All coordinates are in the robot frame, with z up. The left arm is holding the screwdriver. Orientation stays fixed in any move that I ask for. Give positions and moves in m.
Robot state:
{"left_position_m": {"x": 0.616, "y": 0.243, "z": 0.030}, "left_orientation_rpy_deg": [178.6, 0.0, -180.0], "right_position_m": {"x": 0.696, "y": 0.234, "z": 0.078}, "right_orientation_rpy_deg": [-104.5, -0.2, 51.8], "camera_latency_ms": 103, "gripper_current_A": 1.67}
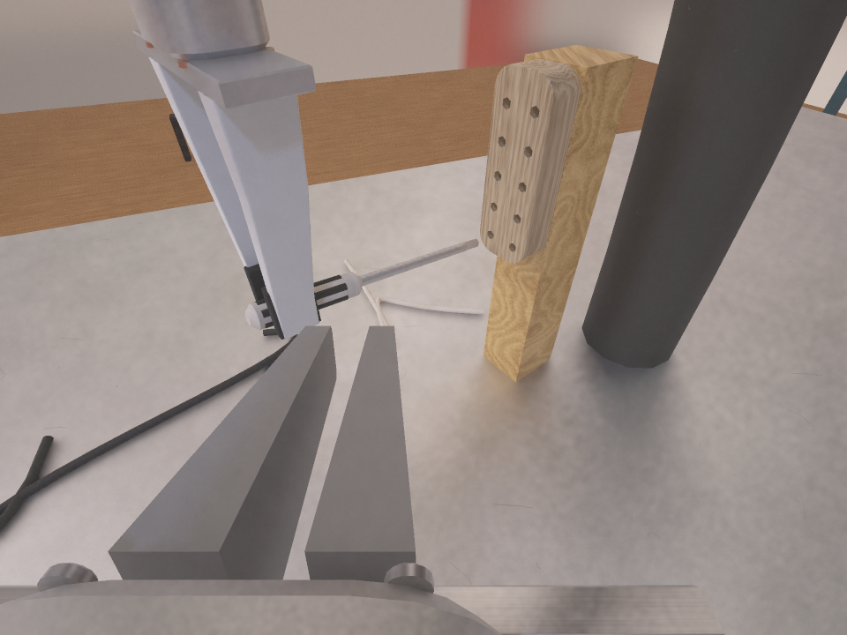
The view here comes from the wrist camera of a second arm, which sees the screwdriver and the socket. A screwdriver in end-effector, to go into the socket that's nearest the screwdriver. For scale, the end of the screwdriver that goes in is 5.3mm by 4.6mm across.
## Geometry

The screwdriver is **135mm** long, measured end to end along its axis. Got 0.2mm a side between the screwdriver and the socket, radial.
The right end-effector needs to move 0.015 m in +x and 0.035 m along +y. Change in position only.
{"x": 0.015, "y": 0.035, "z": 0.000}
